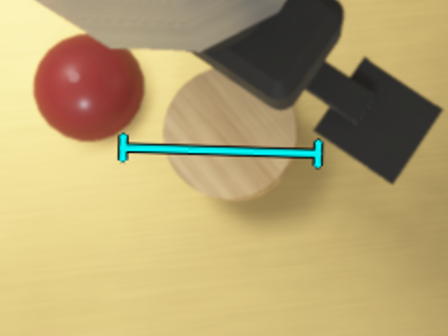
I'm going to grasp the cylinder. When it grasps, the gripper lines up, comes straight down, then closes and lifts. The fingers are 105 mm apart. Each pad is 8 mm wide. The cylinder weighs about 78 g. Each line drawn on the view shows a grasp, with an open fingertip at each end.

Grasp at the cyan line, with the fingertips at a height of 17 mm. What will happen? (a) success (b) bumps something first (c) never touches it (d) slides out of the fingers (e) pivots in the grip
a
